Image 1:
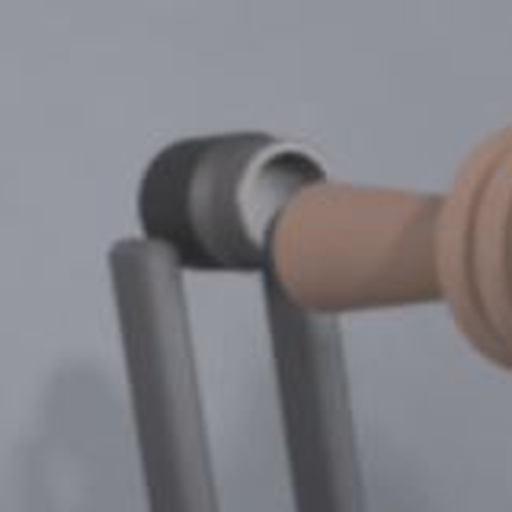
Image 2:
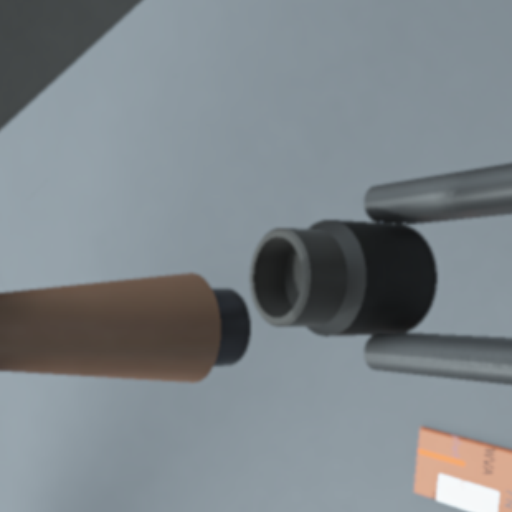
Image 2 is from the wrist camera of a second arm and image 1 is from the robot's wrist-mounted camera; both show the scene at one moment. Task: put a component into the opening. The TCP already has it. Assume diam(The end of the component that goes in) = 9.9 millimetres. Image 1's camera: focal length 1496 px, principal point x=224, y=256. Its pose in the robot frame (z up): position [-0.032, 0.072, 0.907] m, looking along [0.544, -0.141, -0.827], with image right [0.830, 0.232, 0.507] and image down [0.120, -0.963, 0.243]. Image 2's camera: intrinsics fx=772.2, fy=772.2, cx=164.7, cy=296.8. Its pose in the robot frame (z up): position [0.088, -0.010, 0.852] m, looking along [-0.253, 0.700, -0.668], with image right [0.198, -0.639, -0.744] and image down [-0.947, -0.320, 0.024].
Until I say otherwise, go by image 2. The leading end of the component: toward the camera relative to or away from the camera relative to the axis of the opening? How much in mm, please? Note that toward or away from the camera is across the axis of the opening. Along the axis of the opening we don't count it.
4.1 mm toward
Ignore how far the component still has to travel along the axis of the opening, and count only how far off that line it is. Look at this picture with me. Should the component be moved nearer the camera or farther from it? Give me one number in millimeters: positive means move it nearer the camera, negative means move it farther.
-4.1 mm
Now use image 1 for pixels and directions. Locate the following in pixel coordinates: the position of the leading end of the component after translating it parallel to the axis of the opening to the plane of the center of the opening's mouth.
x=249, y=247
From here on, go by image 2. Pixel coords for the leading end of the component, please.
x=230, y=326
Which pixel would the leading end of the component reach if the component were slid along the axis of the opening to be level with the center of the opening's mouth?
x=294, y=325
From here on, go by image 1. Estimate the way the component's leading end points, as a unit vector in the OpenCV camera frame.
[-0.50, -0.01, 0.87]
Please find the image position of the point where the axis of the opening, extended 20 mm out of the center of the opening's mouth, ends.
x=397, y=195
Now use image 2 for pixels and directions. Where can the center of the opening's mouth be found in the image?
x=276, y=277
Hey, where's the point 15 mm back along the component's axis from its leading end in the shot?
x=123, y=329
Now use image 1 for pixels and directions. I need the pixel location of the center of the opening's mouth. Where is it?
x=291, y=200
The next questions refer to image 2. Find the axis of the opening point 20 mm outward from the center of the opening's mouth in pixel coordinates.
x=147, y=275
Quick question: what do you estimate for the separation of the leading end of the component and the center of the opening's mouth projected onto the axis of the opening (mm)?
10.3
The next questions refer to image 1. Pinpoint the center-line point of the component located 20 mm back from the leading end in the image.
x=415, y=247
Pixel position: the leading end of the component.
x=299, y=247
